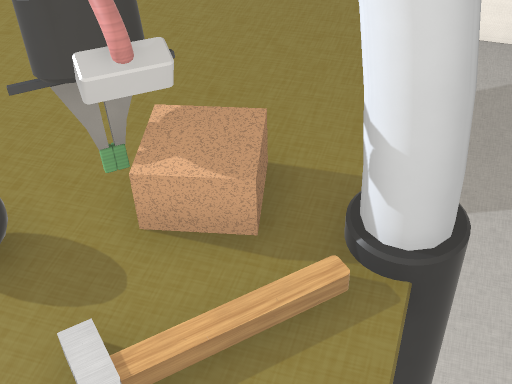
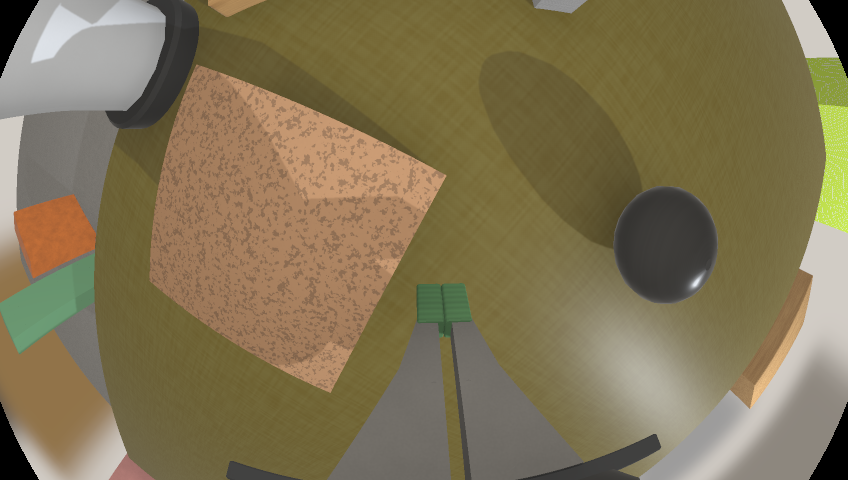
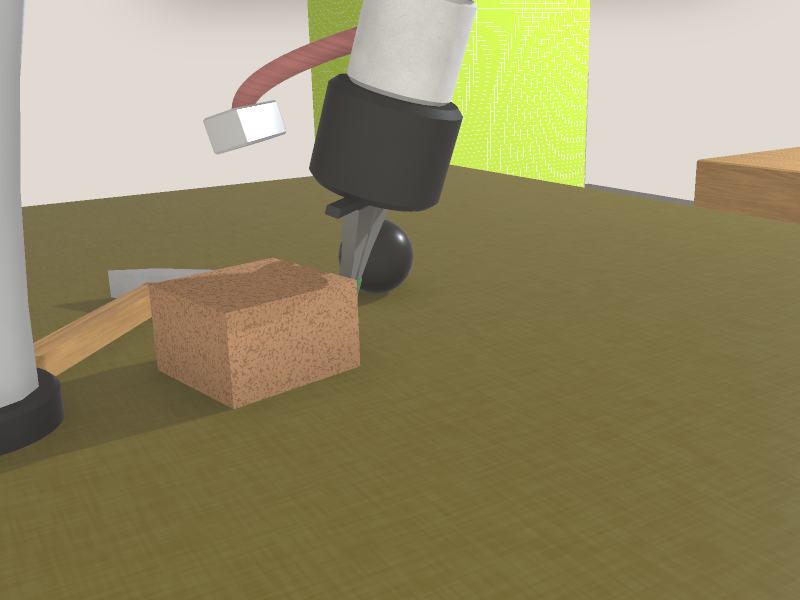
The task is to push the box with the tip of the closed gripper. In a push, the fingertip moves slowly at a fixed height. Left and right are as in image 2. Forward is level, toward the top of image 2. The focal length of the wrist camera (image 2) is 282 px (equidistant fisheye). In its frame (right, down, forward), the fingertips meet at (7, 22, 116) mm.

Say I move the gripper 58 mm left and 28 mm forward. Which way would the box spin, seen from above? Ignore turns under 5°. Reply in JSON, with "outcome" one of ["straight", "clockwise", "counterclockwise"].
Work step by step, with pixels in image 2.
The push goes from (440, 292) to (297, 227).
In image 2, it goes mostly left.
The center of mass is at (282, 221). Projected to the push's height, it's at (286, 219).
The push's line passes through the center of mass.
Pushing left, through the center of mass, slides it with almost no turn.
Answer: {"outcome": "straight"}

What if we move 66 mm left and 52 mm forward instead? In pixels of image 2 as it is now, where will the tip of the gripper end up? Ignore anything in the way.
(274, 170)

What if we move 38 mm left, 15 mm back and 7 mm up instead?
(349, 331)
